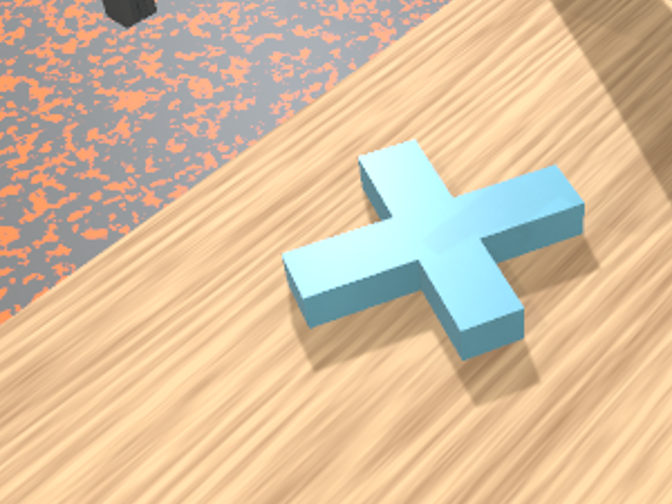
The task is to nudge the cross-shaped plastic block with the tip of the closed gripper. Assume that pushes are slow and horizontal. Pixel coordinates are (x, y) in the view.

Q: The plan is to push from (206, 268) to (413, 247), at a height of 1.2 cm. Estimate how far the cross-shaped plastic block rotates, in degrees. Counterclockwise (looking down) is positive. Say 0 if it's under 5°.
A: 6
